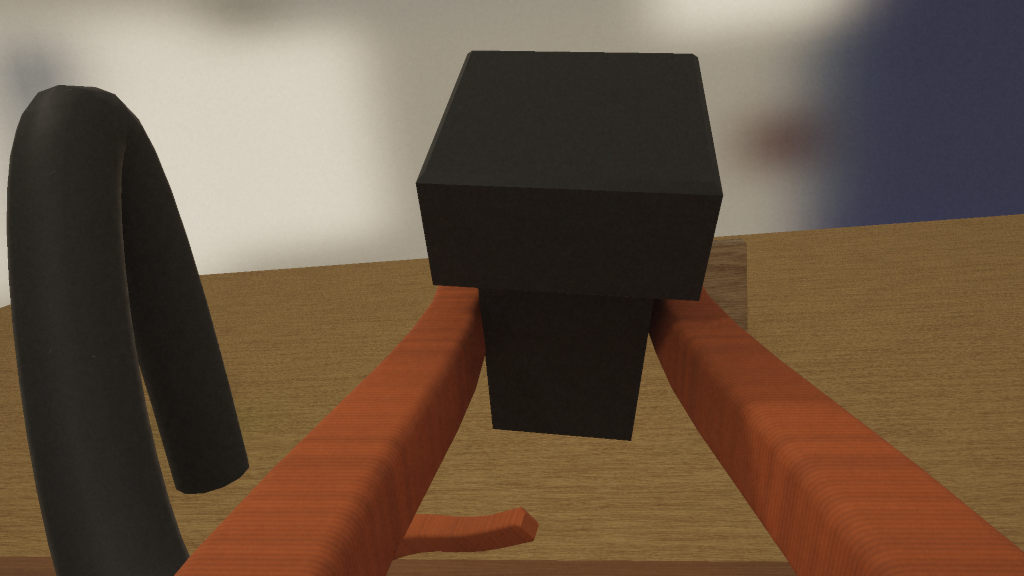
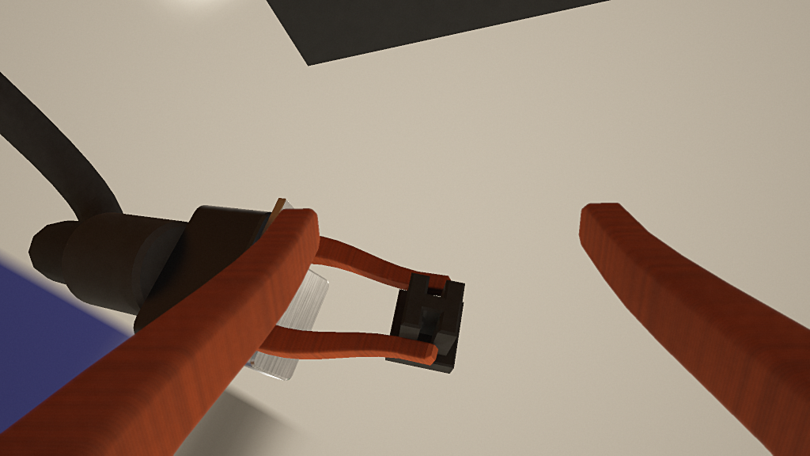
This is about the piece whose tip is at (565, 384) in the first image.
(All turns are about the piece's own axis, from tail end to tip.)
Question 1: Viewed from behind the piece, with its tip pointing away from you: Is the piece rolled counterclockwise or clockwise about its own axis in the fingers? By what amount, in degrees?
6° clockwise
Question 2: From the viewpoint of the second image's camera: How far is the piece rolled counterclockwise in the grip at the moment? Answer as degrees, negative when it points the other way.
6
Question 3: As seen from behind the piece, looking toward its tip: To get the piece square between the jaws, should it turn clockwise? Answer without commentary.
no
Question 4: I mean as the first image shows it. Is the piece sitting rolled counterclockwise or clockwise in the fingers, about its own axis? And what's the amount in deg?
6° clockwise
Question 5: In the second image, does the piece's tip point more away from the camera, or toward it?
toward
